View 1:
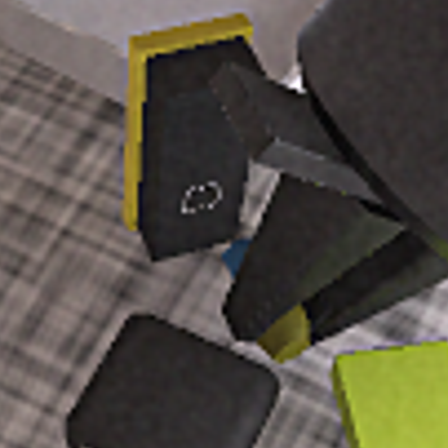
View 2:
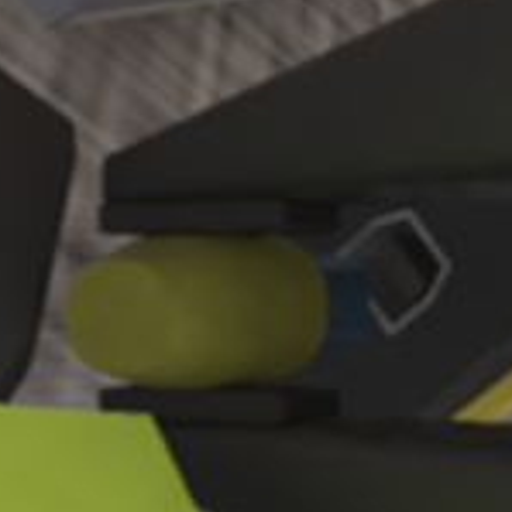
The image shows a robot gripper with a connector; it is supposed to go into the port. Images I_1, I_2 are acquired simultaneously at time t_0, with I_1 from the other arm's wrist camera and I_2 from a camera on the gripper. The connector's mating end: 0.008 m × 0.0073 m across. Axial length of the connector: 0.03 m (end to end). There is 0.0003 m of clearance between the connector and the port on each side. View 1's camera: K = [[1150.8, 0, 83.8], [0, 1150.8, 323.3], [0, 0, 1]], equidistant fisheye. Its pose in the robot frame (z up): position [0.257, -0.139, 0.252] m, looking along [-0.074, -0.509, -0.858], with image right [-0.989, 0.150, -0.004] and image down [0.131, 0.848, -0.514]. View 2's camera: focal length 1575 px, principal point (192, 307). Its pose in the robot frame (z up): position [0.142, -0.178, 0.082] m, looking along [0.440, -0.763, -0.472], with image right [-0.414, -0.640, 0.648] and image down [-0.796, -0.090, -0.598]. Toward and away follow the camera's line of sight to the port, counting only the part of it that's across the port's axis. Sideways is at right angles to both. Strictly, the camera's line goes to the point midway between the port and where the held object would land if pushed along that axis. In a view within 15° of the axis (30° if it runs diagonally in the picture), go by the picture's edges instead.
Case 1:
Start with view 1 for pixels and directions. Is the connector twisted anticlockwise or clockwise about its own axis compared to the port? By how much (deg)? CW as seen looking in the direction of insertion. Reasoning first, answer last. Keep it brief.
Across its tip, its midline runs from (231, 255) to (251, 237)
Matched to the port, that would run from (239, 255) to (243, 238)
So it's rolled about 37° clockwise
Final answer: 37° clockwise
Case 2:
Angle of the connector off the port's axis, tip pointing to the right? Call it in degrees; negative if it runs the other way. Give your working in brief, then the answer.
Tip at (241, 246)
30 mm back along its center line: (290, 350)
If it were straight, that would be at (290, 350)
The difference has a component of 0.0 px to the left
At about 4.38 px/mm, that's 0.0 / 4.38 = 0.0 mm
Its tail end leans asin(0.0 / 30) = 0° that way
Final answer: 0
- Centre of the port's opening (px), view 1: (201, 197)
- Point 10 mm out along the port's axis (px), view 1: (216, 228)
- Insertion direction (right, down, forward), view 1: [-0.31, -0.82, 0.49]
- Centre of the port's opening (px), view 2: (395, 266)
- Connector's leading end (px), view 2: (332, 300)
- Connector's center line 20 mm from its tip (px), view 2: (200, 310)
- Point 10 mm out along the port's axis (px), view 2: (344, 269)
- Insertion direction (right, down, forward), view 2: [0.56, -0.04, 0.82]
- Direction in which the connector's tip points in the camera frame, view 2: [0.56, -0.04, 0.82]
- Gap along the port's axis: 17.2 mm
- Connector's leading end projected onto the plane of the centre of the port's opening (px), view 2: (421, 293)
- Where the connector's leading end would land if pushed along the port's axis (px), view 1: (215, 192)
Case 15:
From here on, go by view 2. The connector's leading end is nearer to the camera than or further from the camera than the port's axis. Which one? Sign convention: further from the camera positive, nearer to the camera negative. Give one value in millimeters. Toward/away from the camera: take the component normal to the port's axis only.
-2.6
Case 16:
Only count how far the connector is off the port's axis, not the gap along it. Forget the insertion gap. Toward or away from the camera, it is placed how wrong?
Too much toward the camera
